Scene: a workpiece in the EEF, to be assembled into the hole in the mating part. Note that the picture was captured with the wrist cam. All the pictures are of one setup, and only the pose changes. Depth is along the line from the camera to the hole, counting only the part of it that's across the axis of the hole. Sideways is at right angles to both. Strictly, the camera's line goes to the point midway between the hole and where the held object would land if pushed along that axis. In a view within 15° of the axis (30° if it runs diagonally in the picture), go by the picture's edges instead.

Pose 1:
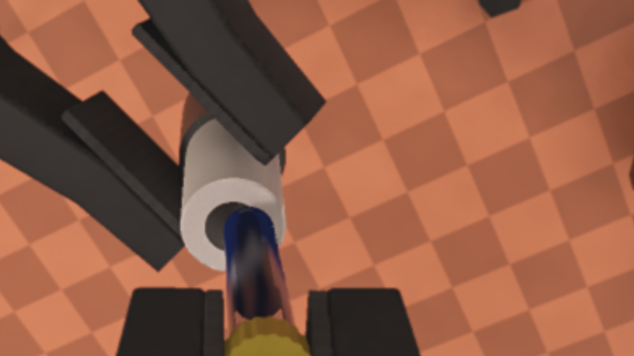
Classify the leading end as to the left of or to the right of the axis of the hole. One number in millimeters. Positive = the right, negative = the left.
2.8
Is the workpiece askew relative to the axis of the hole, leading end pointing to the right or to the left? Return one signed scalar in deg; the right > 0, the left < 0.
-1.2
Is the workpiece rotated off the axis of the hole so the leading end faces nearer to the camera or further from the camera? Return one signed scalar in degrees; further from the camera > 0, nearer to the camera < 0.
12.1
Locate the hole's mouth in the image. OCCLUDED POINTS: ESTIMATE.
(233, 227)
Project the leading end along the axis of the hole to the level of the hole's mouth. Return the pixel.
(248, 227)
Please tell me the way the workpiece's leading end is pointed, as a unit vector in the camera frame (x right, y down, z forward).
[0.02, -0.38, 0.92]

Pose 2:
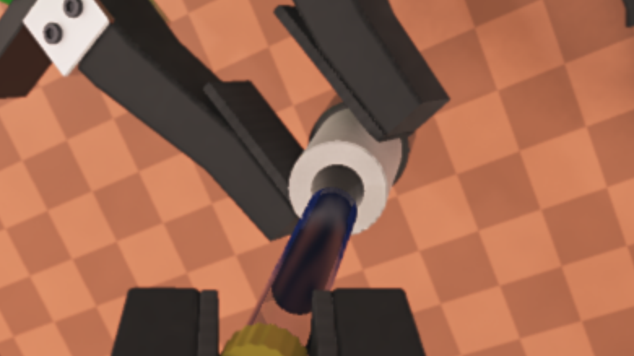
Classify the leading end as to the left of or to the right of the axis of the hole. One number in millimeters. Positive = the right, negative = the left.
0.8
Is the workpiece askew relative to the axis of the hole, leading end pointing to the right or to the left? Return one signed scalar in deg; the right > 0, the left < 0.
-1.0
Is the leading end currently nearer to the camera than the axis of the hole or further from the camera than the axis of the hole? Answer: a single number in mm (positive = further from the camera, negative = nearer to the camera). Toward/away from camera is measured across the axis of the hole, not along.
-2.1
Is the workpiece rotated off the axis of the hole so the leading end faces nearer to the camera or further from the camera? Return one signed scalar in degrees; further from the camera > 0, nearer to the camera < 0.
-1.2
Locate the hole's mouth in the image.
(337, 190)
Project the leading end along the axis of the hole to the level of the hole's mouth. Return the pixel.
(346, 182)
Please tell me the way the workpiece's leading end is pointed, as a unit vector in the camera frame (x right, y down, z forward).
[0.26, -0.44, 0.86]

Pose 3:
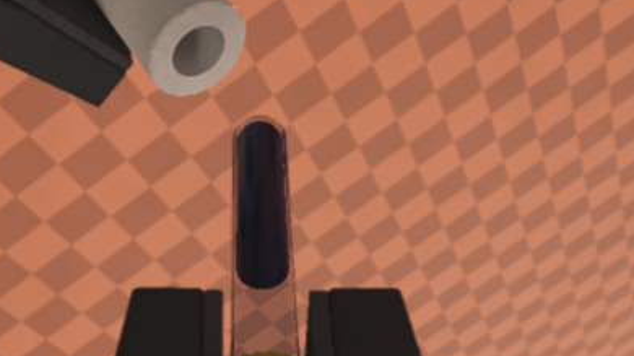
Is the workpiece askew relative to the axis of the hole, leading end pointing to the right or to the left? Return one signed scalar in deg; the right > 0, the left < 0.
18.3
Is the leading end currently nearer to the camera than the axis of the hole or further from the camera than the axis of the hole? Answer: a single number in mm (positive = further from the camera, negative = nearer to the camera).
4.4
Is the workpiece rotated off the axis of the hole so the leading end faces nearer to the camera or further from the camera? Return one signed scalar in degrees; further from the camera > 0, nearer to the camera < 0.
24.6
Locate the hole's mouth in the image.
(198, 51)
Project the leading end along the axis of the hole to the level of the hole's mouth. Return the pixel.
(206, 68)
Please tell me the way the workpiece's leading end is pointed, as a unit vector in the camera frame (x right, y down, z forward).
[0.03, -0.69, 0.73]

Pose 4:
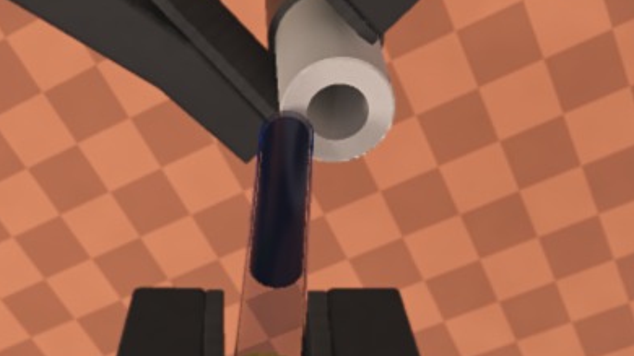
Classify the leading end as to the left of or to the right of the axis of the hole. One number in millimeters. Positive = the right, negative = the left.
-8.5
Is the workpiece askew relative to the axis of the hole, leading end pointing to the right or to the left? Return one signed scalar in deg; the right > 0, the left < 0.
5.3
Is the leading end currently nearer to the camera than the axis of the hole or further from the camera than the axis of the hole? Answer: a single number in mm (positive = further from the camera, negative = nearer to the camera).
1.7
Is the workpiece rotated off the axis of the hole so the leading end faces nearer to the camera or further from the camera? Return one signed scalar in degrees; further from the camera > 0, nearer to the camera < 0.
-4.6
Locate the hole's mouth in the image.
(337, 112)
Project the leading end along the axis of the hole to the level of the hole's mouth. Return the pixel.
(286, 129)
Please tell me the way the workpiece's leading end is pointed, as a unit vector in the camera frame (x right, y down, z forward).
[0.11, -0.70, 0.70]

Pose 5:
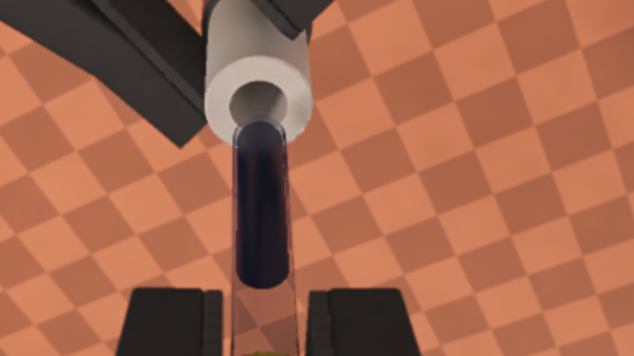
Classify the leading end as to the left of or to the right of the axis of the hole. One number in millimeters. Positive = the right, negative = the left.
0.0
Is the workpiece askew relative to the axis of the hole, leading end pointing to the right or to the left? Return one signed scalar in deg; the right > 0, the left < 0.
0.0
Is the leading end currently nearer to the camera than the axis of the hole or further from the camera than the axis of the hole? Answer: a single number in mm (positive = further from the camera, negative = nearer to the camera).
0.0
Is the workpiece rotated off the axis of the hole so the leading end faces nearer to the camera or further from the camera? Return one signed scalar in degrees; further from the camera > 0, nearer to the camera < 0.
0.0
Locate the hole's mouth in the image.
(258, 106)
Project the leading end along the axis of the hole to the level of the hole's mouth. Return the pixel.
(258, 106)
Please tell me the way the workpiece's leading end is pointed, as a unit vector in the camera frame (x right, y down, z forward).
[0.03, -0.69, 0.73]
